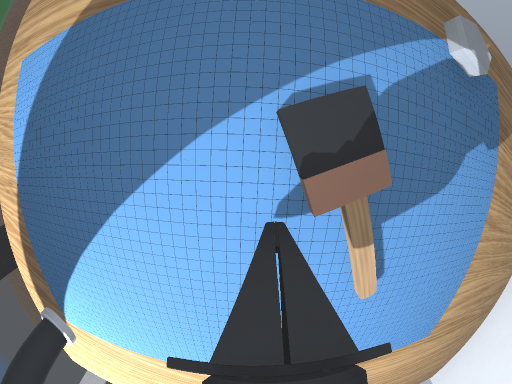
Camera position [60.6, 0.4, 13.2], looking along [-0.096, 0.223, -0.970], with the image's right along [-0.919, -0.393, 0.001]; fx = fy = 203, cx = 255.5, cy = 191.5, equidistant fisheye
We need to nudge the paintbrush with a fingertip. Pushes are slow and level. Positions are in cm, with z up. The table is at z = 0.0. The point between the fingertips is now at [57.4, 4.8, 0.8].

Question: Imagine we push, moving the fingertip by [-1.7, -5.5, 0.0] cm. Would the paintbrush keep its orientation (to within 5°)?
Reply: No
